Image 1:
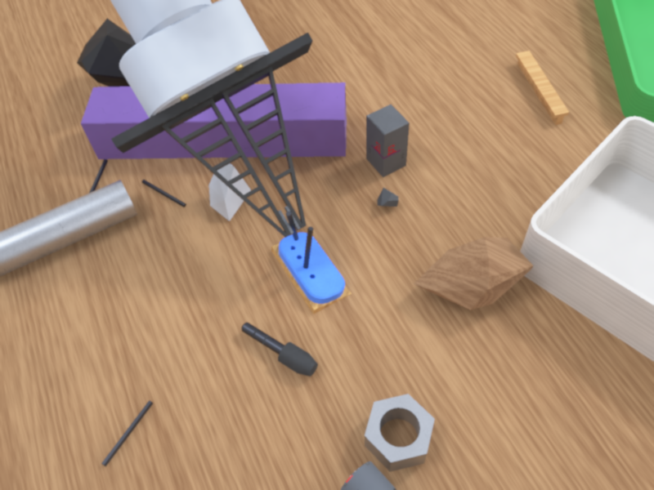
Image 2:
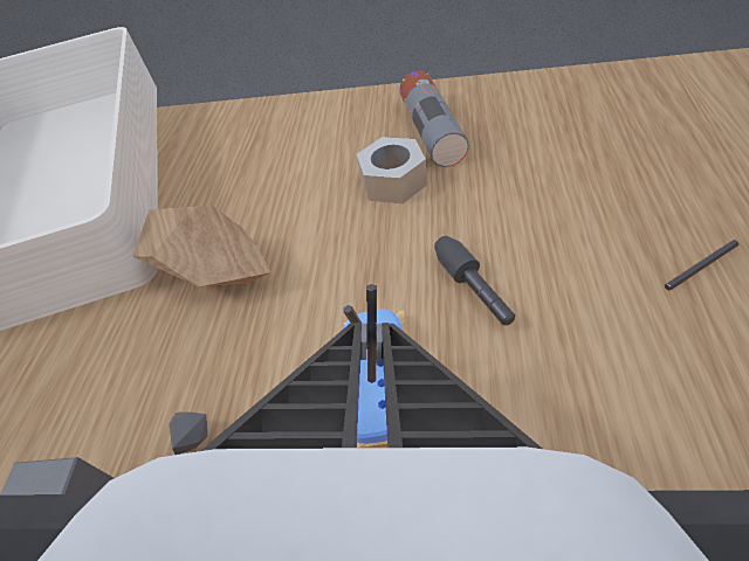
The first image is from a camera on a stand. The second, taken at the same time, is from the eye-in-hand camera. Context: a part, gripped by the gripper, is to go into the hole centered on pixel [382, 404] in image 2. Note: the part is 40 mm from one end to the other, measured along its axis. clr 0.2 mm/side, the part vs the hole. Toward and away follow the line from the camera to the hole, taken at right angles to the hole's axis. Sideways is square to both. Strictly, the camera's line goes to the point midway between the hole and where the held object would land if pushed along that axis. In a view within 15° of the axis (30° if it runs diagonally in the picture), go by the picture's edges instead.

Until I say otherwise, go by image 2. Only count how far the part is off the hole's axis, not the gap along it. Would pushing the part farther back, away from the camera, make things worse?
Yes

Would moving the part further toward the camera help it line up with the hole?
Yes

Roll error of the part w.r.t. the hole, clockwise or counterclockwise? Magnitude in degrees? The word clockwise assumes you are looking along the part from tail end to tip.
Hard to tell from this view: probably between 26° clockwise and 7° counterclockwise. A closer look or another angle would help.

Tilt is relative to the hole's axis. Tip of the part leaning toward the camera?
Yes

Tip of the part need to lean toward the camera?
No

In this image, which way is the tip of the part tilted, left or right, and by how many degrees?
Left, 22 degrees

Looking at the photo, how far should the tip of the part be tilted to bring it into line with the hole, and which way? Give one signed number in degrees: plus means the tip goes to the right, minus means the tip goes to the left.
22°

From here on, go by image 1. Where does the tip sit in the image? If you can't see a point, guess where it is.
(296, 238)

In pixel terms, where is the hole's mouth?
(292, 248)

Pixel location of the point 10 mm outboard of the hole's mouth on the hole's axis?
(293, 237)

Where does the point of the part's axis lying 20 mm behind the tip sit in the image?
(292, 226)

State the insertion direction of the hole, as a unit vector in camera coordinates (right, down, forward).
[-0.10, 0.64, 0.76]

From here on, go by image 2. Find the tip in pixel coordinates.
(371, 379)

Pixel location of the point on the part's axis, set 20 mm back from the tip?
(371, 337)

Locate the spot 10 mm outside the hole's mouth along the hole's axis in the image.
(373, 391)

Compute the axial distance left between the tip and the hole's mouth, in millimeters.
13

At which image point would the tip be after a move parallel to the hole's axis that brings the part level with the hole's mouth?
(383, 395)

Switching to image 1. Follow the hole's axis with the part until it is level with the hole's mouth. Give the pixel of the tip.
(294, 251)
